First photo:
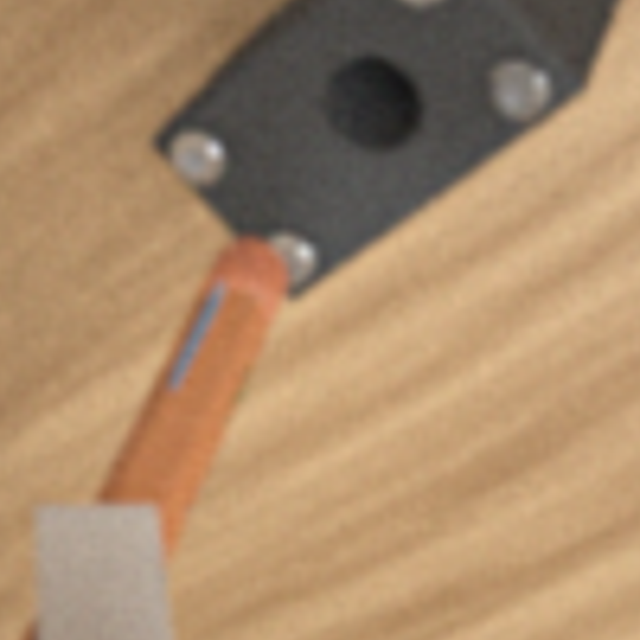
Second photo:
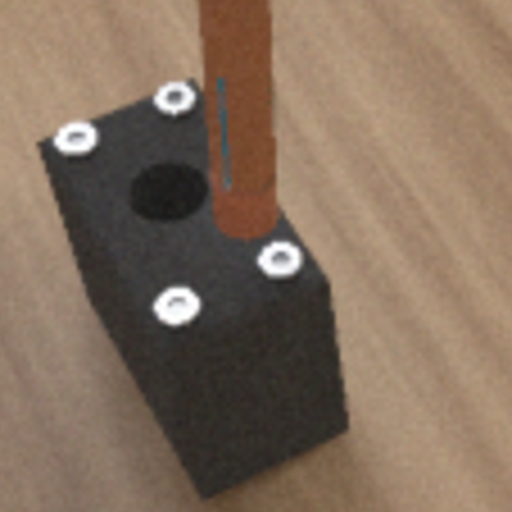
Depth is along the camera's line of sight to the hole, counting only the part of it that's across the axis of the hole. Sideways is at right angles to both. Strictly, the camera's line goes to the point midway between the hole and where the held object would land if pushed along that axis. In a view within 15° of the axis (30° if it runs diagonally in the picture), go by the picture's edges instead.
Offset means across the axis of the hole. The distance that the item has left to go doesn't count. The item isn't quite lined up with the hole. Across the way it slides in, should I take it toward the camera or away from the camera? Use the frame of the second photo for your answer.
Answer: away
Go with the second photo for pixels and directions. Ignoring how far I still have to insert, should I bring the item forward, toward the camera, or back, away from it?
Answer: I should bring it back.
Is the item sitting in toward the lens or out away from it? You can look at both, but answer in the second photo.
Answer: in
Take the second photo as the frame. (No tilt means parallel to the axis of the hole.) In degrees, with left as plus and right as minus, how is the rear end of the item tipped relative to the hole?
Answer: -5.4°
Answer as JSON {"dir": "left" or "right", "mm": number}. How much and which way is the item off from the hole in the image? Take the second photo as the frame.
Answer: {"dir": "right", "mm": 10.9}
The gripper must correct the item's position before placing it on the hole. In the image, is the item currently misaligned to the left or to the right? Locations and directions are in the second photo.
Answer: To the right
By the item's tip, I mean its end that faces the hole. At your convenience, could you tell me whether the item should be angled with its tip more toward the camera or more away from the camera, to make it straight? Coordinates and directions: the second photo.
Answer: Away
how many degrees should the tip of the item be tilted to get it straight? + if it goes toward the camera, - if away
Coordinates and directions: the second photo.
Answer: -3.1°
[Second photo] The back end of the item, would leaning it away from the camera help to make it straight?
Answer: No
